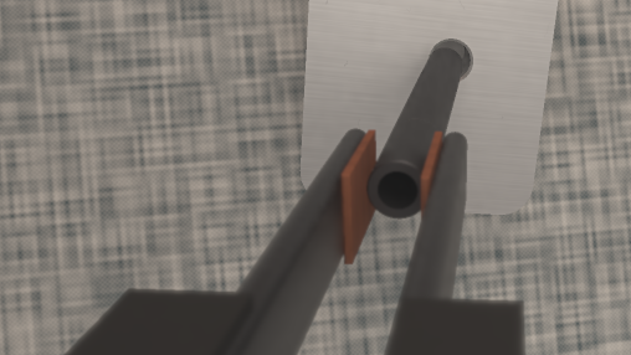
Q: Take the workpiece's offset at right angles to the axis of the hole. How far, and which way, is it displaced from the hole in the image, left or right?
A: 2.6 mm left

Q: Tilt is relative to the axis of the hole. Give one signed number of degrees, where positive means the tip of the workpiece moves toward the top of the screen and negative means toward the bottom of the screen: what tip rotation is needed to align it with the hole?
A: -2

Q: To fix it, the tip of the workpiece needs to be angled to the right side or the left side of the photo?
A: It needs to be angled to the left side.

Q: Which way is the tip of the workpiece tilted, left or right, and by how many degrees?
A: Right, 8 degrees

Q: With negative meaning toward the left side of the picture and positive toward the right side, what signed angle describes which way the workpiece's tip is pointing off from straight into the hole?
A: +8°

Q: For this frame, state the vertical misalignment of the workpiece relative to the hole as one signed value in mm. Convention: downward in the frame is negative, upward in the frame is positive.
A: -0.8 mm

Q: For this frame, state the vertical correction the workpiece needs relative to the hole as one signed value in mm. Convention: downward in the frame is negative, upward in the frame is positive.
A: +0.8 mm

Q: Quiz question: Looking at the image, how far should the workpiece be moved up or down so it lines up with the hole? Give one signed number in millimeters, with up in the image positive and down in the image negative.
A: +0.8 mm
